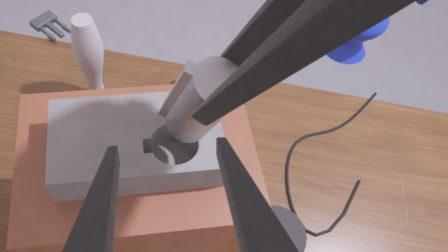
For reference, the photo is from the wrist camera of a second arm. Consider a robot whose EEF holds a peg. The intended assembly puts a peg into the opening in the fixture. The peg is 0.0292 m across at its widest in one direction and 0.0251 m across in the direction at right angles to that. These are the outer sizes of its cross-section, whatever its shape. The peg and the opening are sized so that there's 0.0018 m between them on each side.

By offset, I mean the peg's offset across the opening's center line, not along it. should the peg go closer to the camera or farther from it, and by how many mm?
closer to the camera, 5.5 mm

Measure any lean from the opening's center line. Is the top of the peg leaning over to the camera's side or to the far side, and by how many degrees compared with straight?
To the camera's side, 12 degrees.

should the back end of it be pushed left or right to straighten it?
left

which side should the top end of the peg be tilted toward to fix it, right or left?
left

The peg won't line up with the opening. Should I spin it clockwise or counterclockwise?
Spin it 25° counterclockwise.

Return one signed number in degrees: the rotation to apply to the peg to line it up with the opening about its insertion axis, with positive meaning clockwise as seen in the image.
-25

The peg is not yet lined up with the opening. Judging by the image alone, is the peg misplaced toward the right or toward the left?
Toward the right

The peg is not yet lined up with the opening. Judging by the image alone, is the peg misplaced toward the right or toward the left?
Toward the right

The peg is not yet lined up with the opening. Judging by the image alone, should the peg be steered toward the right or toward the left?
Toward the left
